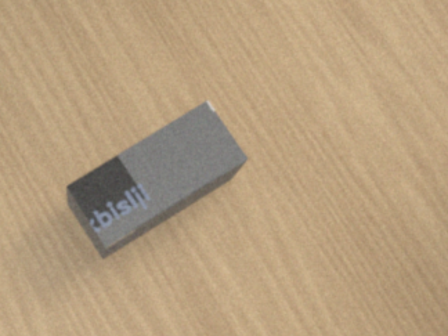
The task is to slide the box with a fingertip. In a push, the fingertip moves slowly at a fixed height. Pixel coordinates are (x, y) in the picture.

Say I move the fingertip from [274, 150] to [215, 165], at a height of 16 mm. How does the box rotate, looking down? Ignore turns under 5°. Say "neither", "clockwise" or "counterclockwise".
neither
